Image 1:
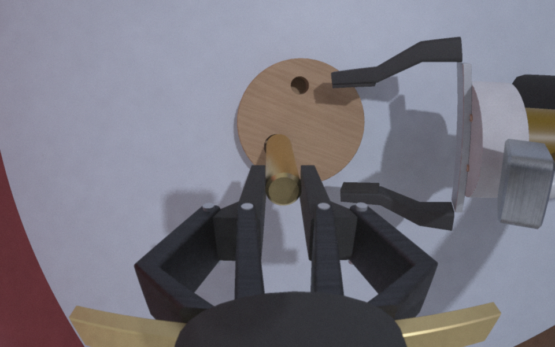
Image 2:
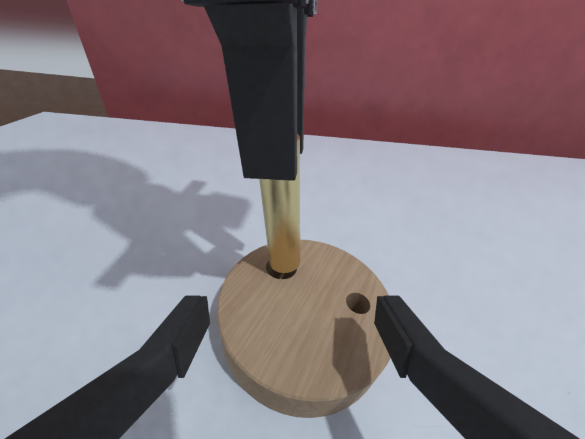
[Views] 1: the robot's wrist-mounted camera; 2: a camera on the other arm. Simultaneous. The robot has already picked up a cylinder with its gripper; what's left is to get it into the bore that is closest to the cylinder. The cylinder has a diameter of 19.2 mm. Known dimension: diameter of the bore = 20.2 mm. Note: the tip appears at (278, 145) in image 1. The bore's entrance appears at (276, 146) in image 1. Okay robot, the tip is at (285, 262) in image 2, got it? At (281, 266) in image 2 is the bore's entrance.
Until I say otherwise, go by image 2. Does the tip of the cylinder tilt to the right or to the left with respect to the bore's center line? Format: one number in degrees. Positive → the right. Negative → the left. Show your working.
Tip at (285, 262)
50 mm back along its center line: (280, 194)
If it were straight, that would be at (292, 194)
The difference has a component of 11.5 px to the left
At about 2.02 px/mm, that's 11.5 / 2.02 = 5.7 mm
Its rear end leans asin(5.7 / 50) = 7° that way, so its tip points to the right
=> 7
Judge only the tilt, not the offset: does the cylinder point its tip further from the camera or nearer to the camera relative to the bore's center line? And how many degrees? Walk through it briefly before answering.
Tip at (285, 262)
50 mm back along its center line: (280, 194)
If it were straight, that would be at (292, 194)
The difference has a component of 1.0 px nearer to the camera
At about 1.06 px/mm, that's 1.0 / 1.06 = 0.9 mm
Its rear end leans asin(0.9 / 50) = 1° that way, so its tip points further from the camera
=> Further, 1 deg
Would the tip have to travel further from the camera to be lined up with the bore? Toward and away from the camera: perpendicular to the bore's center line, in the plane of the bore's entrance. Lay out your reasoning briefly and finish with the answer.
Tip at (285, 262), bore at (281, 266)
Gap along the axis ≈ 6.2 mm
Pushed straight in, it lands at (284, 269)
Its miss has a component of 2.2 px nearer to the camera
Scale that way ≈ 1.19 px/mm
Offset = 2.2 / 1.19 = 1.8 mm
=> Yes
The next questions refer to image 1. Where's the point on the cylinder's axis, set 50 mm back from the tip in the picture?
(281, 169)
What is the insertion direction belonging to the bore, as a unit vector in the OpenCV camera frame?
[0.00, -0.28, 0.96]
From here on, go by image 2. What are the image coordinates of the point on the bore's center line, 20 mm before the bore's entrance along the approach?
(283, 244)
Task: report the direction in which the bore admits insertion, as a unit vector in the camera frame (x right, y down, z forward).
[-0.09, 0.78, 0.62]
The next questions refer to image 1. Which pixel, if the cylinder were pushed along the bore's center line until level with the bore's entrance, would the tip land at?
(278, 144)
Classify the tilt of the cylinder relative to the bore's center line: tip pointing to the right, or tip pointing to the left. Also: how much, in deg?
Left, 2 deg
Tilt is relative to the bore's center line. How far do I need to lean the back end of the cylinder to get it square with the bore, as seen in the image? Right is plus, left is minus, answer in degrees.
-2°
